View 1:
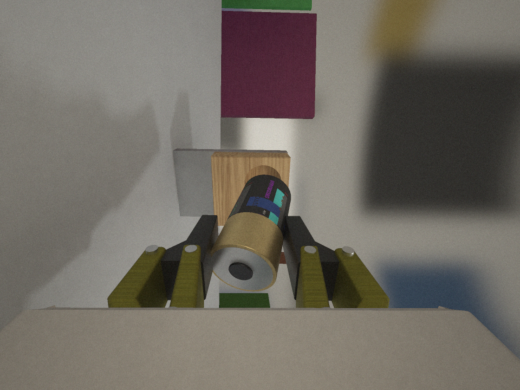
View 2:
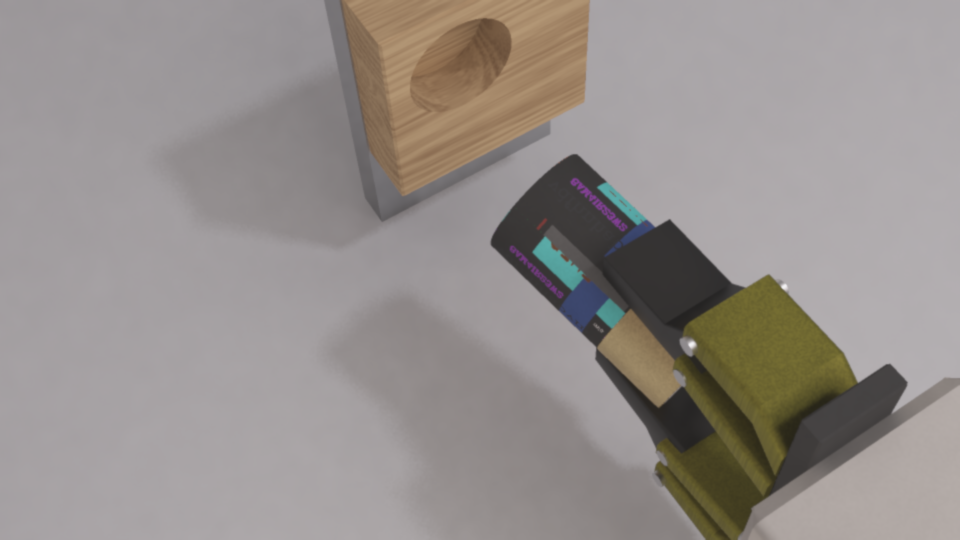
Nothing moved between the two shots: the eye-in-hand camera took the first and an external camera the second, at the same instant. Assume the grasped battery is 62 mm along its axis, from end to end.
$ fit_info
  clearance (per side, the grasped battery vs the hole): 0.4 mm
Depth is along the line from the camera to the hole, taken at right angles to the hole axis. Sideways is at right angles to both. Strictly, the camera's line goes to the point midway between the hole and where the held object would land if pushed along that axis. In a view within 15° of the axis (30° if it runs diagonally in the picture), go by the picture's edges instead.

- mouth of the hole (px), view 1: (263, 183)
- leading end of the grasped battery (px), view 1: (266, 195)
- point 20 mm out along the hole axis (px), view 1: (264, 191)
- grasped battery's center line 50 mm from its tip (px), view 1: (247, 251)
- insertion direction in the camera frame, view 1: [-0.01, -0.35, 0.94]
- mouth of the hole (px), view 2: (461, 66)
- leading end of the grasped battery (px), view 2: (533, 199)
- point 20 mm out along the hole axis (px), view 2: (499, 112)
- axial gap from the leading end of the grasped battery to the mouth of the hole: 49.8 mm
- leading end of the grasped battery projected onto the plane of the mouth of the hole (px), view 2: (437, 78)
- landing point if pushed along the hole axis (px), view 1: (263, 174)
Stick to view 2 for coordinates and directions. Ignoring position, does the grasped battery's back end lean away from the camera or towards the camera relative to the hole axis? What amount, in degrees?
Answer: away, 18°
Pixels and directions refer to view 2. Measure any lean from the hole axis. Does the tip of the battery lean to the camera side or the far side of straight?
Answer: It leans to the camera side, by 18°.
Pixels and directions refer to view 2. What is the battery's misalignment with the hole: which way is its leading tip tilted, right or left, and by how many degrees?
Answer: Left, 8 degrees
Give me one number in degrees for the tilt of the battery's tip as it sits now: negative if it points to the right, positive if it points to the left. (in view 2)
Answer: +8°
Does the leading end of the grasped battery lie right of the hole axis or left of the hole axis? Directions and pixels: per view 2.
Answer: left
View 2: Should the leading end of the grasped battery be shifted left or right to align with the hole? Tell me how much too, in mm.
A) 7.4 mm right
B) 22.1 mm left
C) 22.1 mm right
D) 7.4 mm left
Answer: A
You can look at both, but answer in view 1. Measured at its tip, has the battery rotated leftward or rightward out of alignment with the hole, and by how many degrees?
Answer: Rightward, 16°
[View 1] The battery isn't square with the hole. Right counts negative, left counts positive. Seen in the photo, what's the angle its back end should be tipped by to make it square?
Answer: -16°
